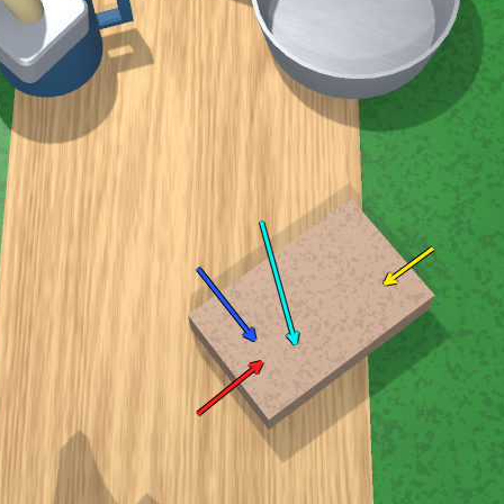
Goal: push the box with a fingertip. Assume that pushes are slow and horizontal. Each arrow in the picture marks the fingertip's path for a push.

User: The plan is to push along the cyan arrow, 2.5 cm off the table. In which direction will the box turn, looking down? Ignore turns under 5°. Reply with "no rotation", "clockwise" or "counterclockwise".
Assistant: counterclockwise

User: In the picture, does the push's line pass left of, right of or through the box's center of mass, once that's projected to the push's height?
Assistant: Left of it

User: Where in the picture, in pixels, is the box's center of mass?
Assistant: [310, 312]

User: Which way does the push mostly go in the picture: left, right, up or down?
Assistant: down
